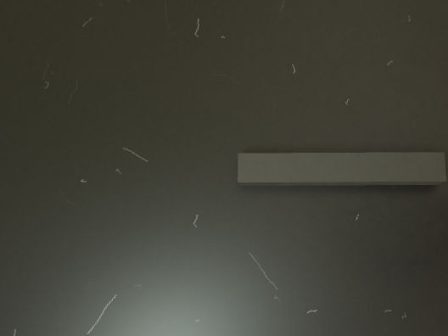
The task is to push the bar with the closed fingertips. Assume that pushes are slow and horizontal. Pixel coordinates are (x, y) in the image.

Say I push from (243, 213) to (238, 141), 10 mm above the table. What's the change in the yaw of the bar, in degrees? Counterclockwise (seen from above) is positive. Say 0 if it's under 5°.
-20

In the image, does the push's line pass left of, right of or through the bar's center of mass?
Left of it

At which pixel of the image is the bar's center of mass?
(340, 169)

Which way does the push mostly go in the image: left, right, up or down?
up
